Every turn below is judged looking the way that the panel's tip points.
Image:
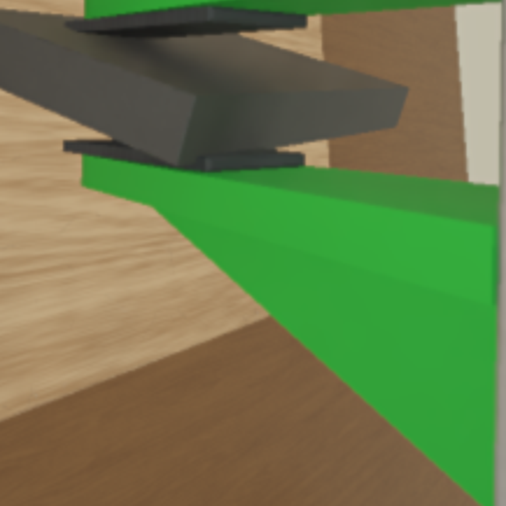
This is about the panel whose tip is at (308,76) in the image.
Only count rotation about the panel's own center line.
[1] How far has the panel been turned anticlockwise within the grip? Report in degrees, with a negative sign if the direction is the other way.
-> -17.1
